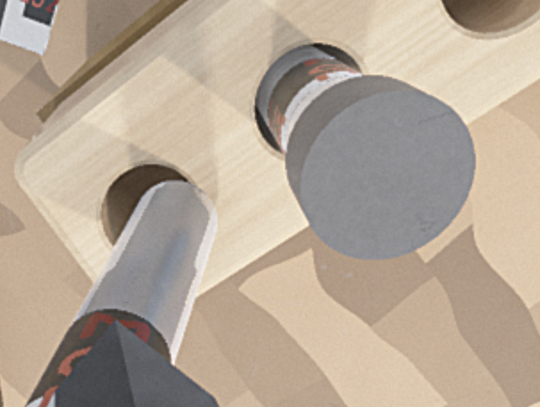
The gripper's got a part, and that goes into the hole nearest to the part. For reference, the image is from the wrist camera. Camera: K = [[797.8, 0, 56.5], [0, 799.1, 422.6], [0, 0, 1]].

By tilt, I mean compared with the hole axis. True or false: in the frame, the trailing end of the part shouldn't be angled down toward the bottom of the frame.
True
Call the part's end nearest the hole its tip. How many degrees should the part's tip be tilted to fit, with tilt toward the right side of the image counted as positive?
-8.8°
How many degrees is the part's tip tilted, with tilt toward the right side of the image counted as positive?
8.8°
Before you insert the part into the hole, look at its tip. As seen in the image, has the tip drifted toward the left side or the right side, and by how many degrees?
The right side, 8.8 degrees
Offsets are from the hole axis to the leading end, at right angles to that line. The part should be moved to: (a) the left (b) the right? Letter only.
a
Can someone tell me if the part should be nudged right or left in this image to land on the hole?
It should be nudged left.
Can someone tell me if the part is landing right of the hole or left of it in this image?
It's landing right of it.
